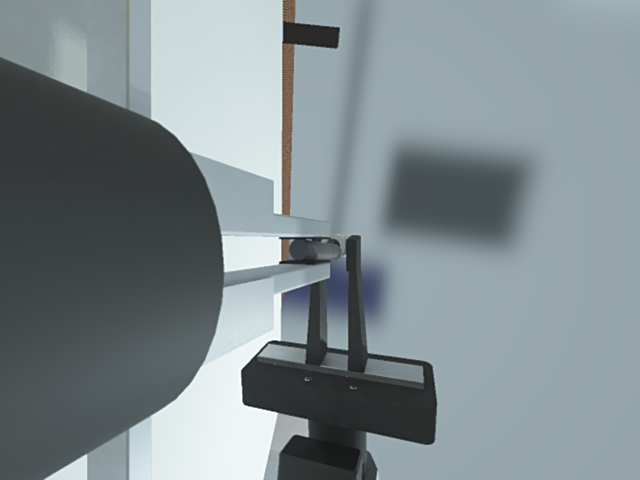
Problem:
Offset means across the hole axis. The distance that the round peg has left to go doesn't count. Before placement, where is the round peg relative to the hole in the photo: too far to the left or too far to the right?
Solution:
It's too far to the right.

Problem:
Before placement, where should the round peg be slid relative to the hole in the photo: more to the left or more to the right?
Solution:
It should be slid more to the left.

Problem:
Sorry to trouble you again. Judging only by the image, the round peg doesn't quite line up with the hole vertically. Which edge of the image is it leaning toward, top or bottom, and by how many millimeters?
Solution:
Bottom, 3.7 mm

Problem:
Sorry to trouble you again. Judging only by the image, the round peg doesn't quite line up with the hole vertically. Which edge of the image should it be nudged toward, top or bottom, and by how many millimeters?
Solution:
Top, 3.7 mm

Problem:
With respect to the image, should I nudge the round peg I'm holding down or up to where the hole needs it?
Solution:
up

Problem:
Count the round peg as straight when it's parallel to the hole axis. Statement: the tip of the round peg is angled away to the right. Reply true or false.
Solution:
true

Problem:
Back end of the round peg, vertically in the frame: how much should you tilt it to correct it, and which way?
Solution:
4°, down

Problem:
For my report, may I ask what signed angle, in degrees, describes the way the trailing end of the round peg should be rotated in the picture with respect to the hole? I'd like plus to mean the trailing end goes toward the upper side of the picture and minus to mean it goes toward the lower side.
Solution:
-4°

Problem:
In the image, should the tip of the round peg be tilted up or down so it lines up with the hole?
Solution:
up
